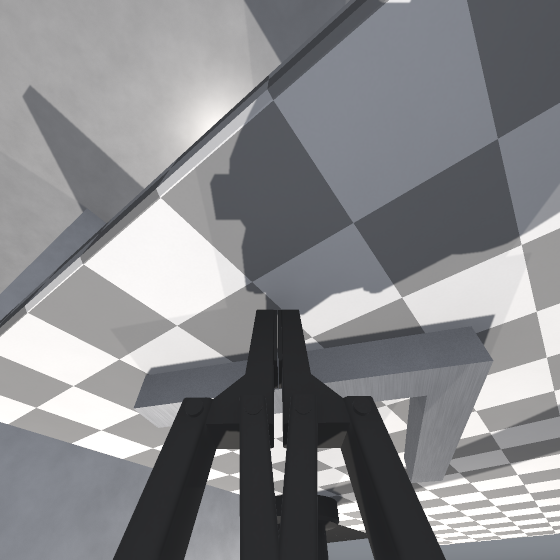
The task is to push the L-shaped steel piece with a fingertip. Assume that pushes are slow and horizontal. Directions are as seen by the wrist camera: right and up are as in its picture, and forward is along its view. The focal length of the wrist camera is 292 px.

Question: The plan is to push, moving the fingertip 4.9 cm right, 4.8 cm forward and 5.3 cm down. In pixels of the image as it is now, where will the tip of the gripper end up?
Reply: (369, 410)

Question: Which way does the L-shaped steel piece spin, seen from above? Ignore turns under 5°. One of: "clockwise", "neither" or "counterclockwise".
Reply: neither
